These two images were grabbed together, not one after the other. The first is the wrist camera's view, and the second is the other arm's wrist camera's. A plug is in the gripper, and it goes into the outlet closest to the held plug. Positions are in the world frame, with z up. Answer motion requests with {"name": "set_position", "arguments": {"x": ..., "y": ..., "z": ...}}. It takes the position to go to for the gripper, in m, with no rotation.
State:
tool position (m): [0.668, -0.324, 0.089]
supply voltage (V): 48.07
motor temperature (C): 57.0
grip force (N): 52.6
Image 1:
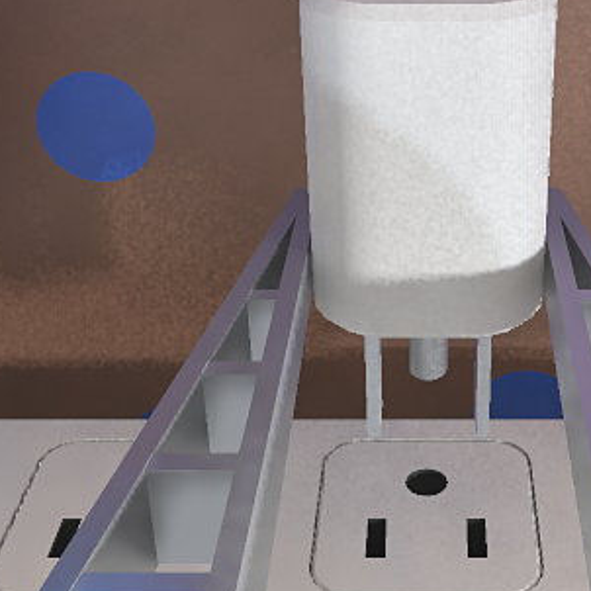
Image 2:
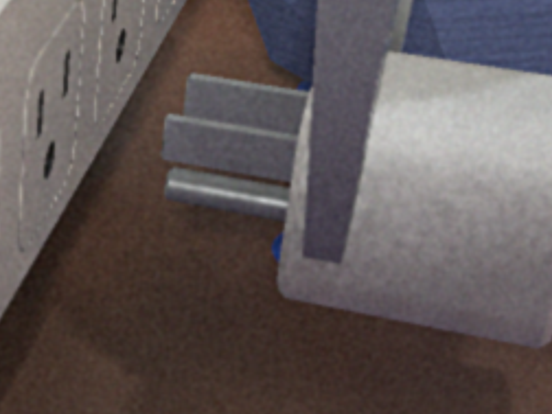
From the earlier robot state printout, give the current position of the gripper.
[0.668, -0.324, 0.089]
